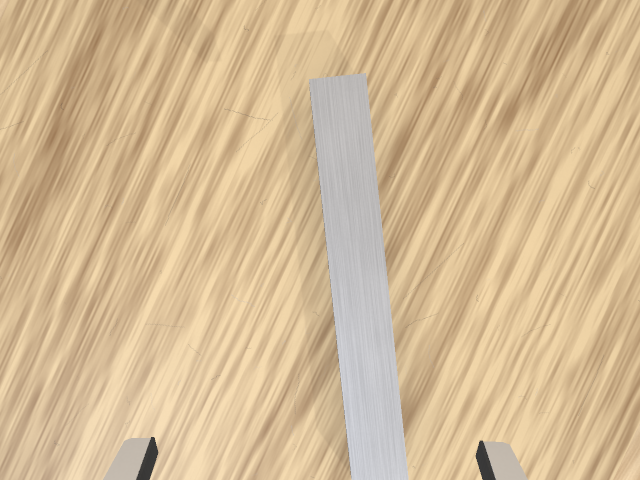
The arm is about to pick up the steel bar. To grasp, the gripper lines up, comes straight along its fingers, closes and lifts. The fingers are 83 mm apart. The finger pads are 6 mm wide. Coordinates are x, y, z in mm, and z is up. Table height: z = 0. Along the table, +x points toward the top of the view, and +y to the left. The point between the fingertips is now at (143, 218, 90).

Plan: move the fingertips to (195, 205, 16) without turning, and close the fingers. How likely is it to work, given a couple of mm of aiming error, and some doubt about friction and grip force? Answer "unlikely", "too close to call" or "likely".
too close to call

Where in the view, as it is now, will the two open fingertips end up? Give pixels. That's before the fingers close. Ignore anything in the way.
(247, 239) and (449, 242)

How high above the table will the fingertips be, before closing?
16 mm
